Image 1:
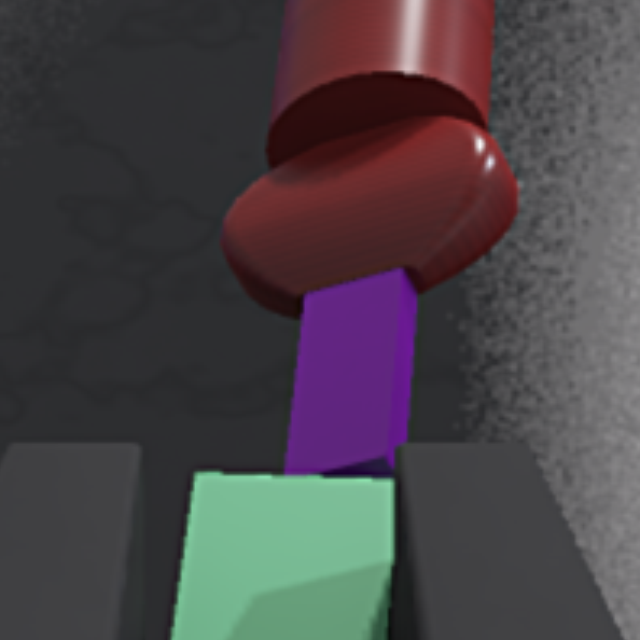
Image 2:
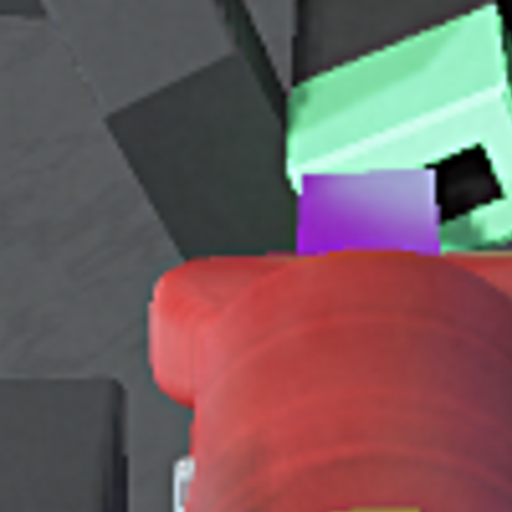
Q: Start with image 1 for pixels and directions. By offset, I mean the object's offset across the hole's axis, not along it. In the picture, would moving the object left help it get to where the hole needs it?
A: Yes

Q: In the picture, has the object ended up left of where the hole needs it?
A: No

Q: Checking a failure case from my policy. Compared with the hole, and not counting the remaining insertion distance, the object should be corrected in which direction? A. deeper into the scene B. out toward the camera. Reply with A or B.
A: A
